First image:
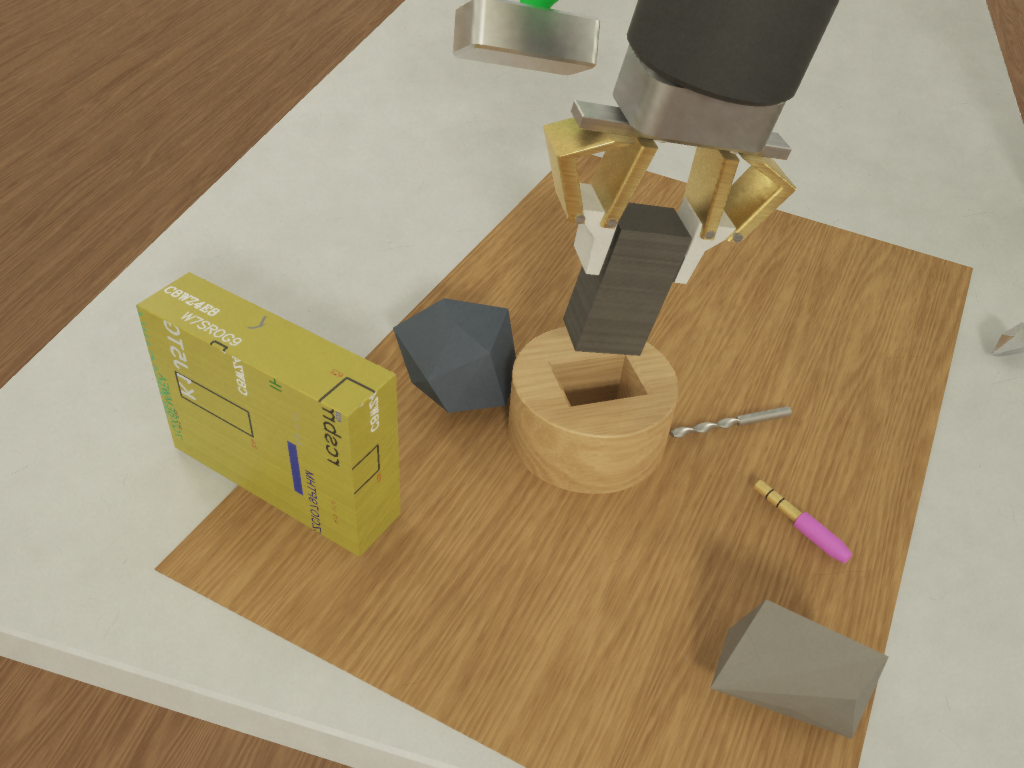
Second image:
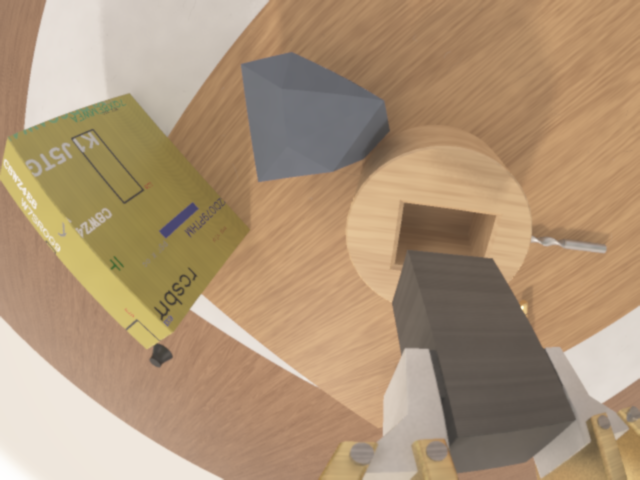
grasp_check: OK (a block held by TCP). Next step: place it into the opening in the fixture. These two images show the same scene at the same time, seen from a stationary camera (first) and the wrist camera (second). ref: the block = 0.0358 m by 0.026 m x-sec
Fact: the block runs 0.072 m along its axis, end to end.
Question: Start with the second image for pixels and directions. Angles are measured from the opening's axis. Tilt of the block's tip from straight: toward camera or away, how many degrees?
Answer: Toward, 4°
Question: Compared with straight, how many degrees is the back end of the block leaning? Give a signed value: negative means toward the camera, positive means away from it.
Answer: +4°
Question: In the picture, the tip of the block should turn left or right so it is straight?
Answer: right
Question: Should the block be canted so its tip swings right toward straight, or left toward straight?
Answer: Right
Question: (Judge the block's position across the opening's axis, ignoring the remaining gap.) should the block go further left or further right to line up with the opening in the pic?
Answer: further right
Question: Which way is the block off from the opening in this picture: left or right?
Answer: left
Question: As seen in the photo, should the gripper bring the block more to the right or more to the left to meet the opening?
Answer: It should bring it more to the right.
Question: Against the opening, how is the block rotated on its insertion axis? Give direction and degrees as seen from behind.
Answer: Clockwise 5°
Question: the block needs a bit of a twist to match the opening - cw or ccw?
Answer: ccw
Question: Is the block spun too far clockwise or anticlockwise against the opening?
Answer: clockwise
